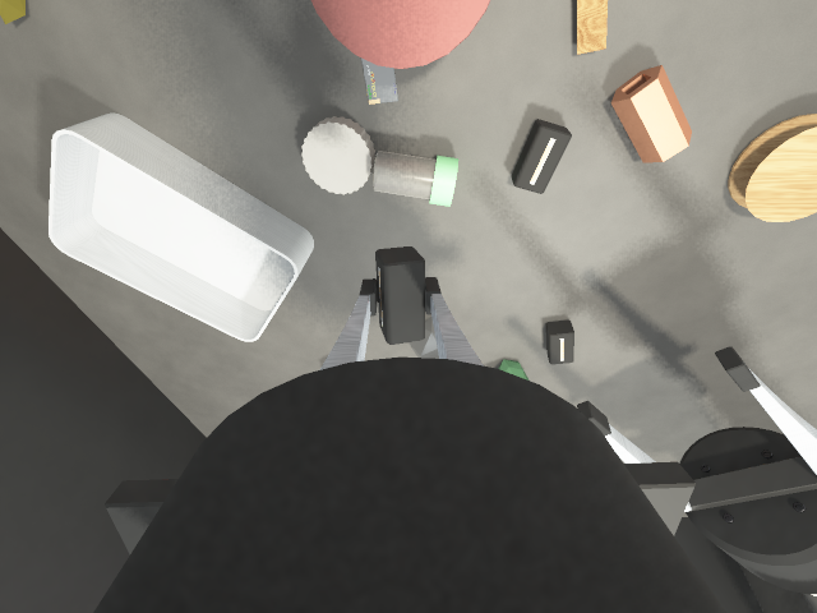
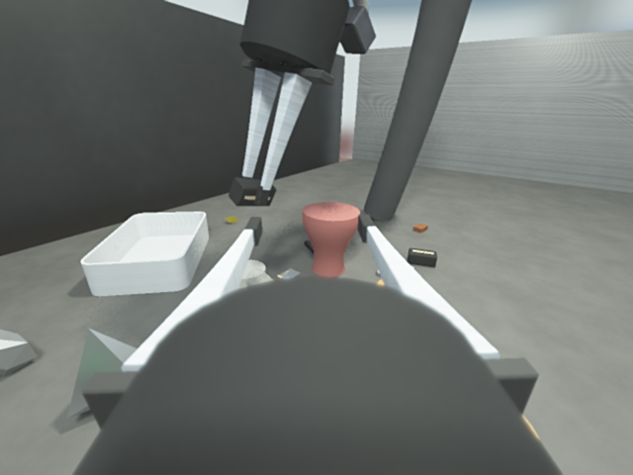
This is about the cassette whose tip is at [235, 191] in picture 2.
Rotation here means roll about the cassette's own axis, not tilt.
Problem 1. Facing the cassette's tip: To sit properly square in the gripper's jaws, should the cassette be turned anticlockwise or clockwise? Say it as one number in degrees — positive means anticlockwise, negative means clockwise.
+13
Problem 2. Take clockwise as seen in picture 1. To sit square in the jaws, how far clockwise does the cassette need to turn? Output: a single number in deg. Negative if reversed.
+13
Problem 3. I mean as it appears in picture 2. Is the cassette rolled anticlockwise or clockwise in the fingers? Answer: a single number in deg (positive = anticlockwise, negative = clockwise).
-13
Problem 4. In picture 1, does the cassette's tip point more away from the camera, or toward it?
Away
